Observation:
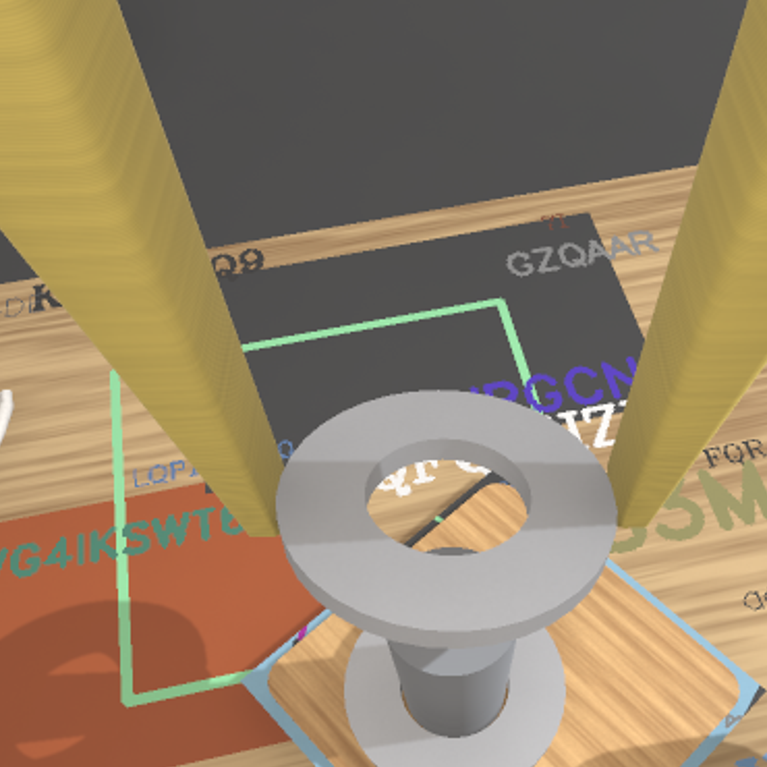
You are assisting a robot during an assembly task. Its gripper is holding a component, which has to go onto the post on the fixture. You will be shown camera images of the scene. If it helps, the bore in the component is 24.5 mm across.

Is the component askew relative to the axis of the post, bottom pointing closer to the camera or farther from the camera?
closer

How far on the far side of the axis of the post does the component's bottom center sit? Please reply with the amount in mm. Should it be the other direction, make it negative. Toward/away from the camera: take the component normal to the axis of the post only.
10.6

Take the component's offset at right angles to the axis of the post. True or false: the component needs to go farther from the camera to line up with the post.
False

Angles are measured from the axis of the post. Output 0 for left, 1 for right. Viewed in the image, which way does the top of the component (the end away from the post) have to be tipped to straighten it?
0

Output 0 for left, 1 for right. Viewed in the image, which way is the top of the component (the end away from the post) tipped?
1
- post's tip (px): [450, 609]
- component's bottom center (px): [447, 513]
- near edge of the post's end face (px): [454, 676]
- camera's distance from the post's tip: 10.6 cm
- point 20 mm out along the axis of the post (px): [447, 550]
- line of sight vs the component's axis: 45 degrees
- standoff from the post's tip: 12.2 mm
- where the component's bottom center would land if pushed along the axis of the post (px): [449, 551]
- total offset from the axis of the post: 10.6 mm
